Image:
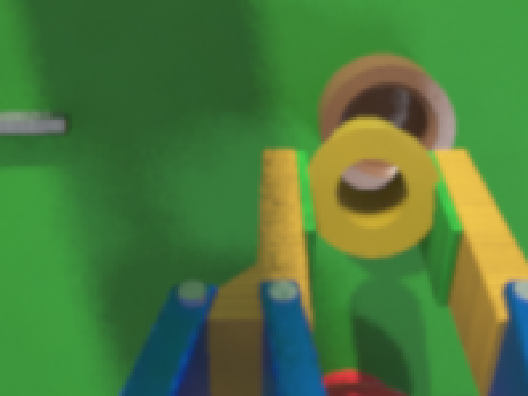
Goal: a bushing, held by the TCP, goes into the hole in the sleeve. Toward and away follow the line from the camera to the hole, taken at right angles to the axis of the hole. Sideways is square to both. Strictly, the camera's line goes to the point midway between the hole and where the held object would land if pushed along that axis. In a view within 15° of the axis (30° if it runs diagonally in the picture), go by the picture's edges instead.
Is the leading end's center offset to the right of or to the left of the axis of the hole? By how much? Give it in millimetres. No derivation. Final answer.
8 mm left
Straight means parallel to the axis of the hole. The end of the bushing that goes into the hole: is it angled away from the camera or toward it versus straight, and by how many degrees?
Away from the camera, 5°
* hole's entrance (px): (387,131)
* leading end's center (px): (367,159)
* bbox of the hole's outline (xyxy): [346, 90, 430, 170]
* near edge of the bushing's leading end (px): (349,121)
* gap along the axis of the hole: 12 mm
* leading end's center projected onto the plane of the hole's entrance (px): (361,145)
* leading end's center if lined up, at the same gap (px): (394,144)
